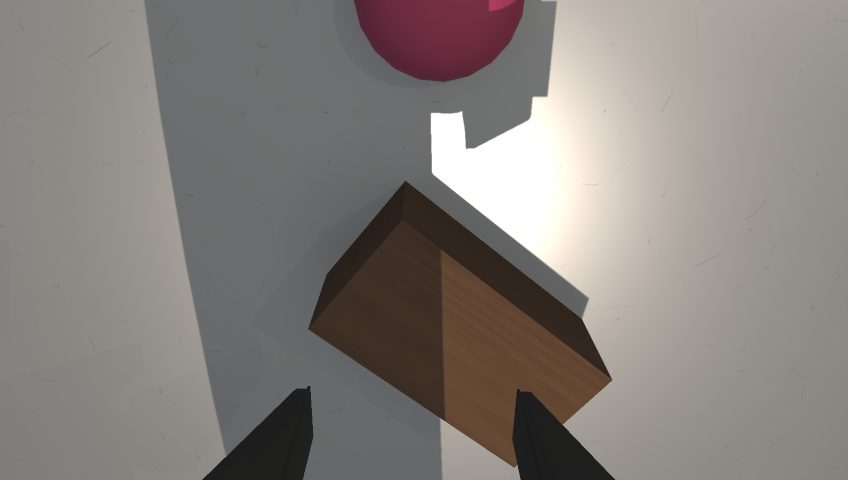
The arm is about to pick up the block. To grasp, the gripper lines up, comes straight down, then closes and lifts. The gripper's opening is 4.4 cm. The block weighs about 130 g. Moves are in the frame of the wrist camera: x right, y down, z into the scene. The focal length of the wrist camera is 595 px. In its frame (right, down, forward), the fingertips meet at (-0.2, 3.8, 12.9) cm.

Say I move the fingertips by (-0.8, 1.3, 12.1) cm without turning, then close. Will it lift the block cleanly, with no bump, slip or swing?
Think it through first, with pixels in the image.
Open fingertips: (346, 359) and (450, 361)
Their height above the table: 1.1 cm
Way in: a finger hits the block at (456, 396).
Answer: No.
